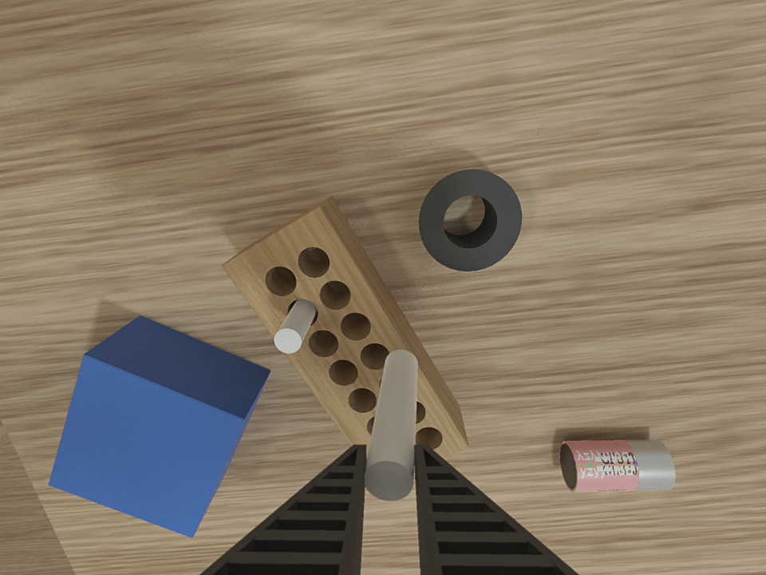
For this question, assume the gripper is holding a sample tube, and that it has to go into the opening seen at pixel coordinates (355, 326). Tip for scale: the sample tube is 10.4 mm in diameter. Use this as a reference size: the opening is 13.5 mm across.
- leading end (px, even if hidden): x=401, y=363
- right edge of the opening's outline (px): x=370, y=328
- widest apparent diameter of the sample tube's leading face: 30 px
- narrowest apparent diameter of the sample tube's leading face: 26 px
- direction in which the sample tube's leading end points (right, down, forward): [0.09, -0.33, 0.94]
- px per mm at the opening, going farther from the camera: 2.1
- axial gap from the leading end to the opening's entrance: 53.9 mm
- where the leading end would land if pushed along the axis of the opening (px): x=400, y=302
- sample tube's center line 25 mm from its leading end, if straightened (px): x=402, y=409

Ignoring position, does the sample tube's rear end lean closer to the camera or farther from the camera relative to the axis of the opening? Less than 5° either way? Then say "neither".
neither

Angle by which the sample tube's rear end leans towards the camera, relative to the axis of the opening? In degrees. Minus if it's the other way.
-1

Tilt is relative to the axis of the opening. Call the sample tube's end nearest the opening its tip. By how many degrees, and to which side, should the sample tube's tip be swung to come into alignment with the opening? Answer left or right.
4 degrees, left

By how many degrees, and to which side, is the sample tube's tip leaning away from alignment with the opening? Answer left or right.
4 degrees, right

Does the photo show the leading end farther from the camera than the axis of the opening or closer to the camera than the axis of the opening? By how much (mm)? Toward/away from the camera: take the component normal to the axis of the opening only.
13.9 mm closer
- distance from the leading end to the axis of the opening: 22.9 mm
